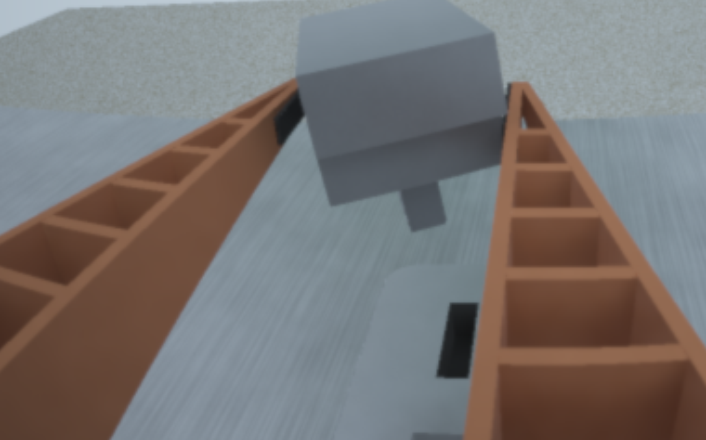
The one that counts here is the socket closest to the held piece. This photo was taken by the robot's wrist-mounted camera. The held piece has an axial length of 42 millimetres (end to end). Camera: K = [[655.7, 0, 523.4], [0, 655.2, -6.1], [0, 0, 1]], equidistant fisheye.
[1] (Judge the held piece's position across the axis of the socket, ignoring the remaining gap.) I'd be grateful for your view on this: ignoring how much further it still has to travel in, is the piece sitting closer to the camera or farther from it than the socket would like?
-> closer
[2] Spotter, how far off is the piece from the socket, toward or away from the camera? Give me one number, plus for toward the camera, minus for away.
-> +4.4 mm
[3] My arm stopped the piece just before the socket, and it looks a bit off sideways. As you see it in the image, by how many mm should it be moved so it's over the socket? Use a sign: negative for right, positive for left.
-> -5.1 mm
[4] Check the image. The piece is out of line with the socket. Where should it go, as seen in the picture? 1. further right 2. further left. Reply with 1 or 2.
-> 1
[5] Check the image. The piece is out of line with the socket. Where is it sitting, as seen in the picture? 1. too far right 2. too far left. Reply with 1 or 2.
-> 2
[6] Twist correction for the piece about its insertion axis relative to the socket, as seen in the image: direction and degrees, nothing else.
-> clockwise 20°
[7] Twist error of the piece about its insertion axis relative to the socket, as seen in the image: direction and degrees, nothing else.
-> counterclockwise 20°
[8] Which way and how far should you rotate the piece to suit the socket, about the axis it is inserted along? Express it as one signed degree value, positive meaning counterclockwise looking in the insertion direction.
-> -20°
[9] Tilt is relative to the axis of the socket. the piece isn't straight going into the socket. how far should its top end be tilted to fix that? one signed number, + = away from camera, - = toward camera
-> -4°
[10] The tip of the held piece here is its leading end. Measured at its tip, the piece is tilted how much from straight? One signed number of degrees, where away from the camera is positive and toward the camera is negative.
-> -4°
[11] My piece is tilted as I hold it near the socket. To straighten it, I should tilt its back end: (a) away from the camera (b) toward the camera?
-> b
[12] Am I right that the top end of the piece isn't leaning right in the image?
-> Yes
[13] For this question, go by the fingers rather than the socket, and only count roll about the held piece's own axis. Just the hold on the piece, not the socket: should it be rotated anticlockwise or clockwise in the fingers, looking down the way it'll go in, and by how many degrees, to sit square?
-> Clockwise, 20°
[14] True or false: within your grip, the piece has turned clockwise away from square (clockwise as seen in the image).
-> False
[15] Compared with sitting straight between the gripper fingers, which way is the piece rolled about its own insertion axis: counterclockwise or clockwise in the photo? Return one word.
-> counterclockwise
